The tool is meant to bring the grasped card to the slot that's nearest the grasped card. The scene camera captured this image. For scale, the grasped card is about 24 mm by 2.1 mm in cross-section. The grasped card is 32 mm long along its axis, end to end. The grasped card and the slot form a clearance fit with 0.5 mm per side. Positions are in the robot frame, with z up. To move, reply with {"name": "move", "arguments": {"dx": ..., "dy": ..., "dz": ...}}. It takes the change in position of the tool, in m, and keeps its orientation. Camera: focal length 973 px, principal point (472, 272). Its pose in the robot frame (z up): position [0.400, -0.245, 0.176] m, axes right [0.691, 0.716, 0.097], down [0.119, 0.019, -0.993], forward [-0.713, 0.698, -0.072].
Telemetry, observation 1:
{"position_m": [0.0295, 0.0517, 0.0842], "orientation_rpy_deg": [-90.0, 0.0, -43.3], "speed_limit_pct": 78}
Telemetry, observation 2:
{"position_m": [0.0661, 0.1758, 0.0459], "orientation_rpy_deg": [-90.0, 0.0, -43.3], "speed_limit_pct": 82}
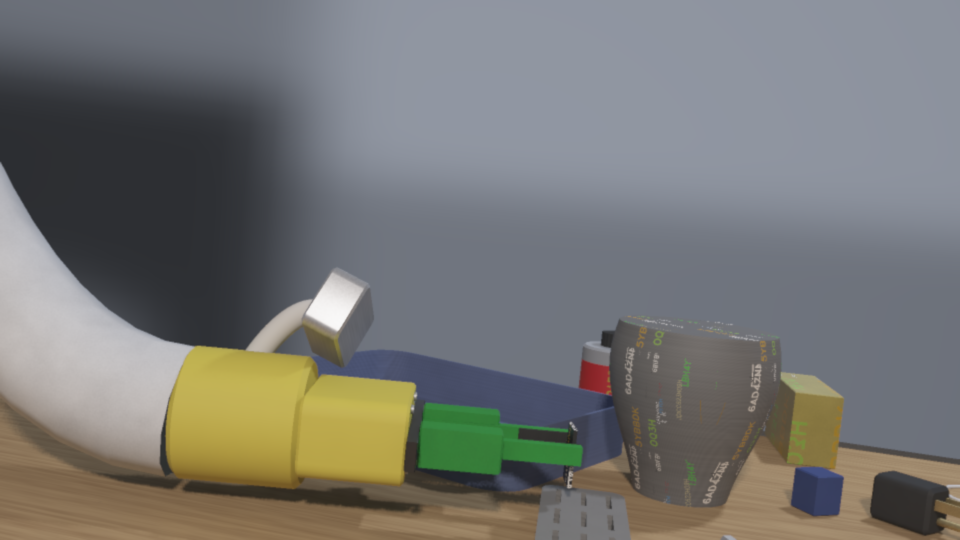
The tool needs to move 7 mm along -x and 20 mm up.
{"name": "move", "arguments": {"dx": -0.0070, "dy": 0.0000, "dz": 0.0200}}

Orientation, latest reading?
[-90.0, 0.0, -43.3]
